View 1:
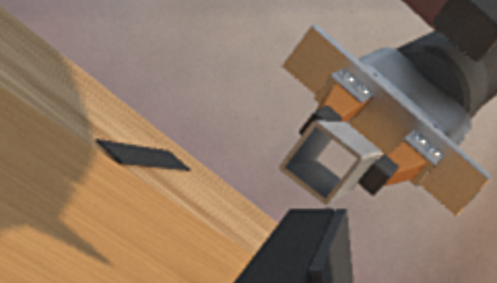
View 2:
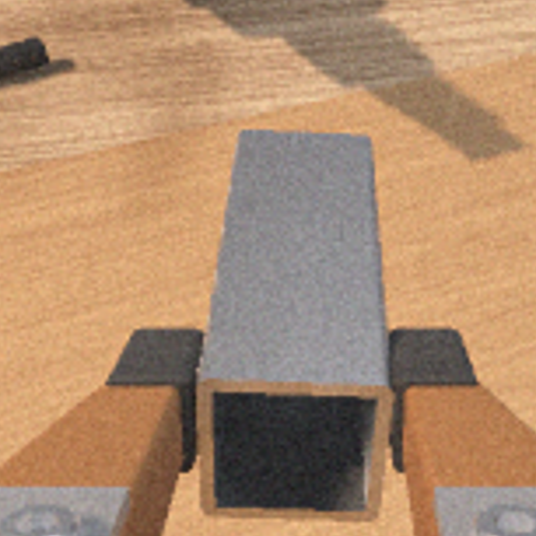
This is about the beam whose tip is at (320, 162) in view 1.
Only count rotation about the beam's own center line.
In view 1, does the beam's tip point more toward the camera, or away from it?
toward
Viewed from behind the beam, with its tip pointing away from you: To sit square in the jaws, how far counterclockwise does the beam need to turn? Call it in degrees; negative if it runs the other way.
3
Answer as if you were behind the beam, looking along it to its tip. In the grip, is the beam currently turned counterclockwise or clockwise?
clockwise
